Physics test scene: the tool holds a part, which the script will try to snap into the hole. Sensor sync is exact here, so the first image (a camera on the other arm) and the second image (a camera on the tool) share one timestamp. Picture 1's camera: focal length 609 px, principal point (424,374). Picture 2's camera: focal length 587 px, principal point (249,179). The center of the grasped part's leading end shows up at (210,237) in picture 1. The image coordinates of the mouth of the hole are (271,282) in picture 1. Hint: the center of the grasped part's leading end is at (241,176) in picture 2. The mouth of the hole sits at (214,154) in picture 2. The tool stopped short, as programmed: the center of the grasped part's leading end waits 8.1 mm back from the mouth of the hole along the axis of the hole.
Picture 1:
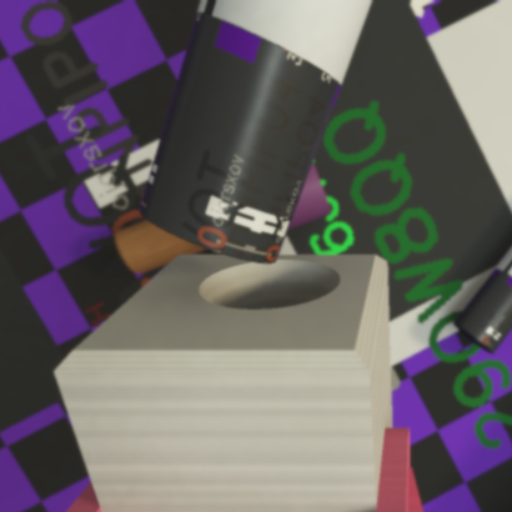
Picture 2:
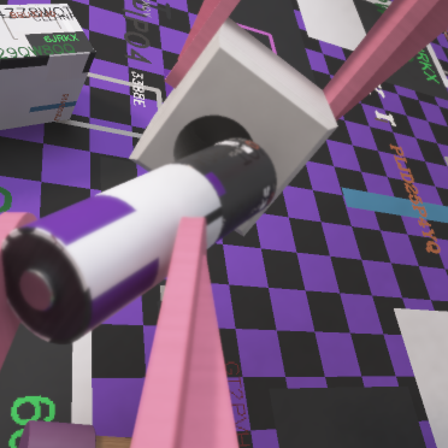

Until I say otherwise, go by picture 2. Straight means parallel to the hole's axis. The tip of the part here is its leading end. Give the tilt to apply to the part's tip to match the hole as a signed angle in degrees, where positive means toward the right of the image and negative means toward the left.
-27.0°
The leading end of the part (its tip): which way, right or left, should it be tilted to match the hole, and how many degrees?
Left, 27.0°
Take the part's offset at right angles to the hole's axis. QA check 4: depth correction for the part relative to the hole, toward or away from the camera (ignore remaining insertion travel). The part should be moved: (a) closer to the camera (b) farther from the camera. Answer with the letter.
a
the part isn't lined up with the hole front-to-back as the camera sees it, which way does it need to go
forward, toward the camera
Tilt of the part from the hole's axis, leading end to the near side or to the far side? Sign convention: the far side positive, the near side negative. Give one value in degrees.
0.7
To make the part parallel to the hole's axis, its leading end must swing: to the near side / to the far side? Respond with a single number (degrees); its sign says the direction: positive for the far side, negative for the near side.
-0.7
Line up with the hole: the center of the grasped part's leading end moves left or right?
Left
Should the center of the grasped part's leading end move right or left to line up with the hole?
Left
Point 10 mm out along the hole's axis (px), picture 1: (263,221)
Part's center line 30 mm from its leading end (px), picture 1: (275,40)
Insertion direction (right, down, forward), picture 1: [0.00, 0.87, 0.49]
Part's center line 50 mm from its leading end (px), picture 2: (119,243)
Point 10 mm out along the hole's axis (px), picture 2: (211,167)
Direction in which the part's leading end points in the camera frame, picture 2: [0.46, -0.27, 0.85]
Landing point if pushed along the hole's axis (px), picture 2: (242,165)
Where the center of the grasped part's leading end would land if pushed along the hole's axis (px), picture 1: (218,287)
